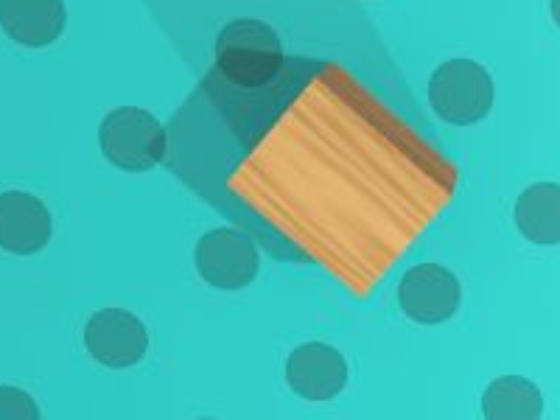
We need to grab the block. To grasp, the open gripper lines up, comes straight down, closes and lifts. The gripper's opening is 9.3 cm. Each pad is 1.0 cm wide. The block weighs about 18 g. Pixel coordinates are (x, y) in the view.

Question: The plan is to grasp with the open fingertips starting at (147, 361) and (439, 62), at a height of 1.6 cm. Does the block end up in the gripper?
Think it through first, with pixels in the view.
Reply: Way in: clear.
The fingers overlap it by 1.2 cm from their tips.
Width at the pads: 2.8 cm
Once gripped, the pads press on it head-on.
Weight: about 18 g
Center of mass: (347, 177), 0.3 cm horizontally from the middle of where it's gripped
The pads can hold that.
Answer: Yes.
